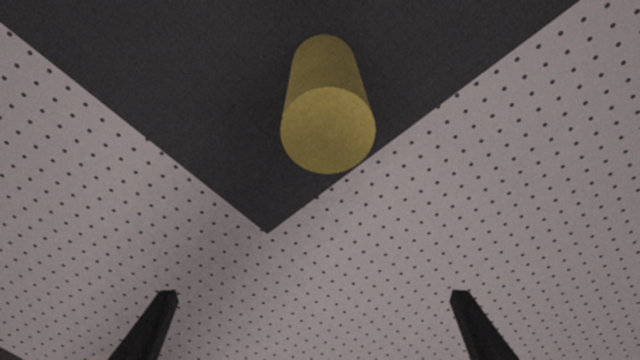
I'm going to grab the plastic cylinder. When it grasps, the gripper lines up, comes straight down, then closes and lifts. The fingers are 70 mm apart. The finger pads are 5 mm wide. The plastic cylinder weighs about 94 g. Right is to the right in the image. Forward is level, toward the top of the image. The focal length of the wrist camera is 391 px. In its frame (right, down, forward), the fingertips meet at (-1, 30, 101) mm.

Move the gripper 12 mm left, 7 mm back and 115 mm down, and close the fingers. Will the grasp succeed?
No

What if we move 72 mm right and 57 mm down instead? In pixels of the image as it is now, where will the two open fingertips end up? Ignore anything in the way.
(411, 176) and (593, 177)

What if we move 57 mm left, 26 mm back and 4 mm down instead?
(7, 347) and (241, 346)
